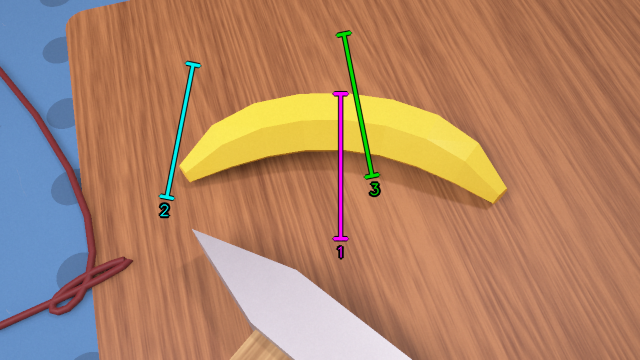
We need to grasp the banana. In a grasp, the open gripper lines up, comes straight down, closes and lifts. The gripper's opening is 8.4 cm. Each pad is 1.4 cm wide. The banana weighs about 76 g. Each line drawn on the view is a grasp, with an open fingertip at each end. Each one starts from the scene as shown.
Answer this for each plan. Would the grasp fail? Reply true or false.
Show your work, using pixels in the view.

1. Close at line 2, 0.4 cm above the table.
Open fingertips: (166, 197) and (193, 64)
Way in: clear.
The fingers overlap it by 0.7 cm from their tips.
They only catch its edge, so the first finger pushes it aside.
Answer: true

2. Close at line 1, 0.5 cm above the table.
Open fingertips: (340, 238) and (340, 93)
Way in: clear.
The fingers overlap it by 2.2 cm from their tips.
Width at the pads: 3.2 cm
Once gripped, the pads press on it about 5° from head-on.
Weight: about 76 g
Center of mass: (343, 136), 0.7 cm horizontally from the middle of where it's gripped
The pads can hold that.
Answer: false
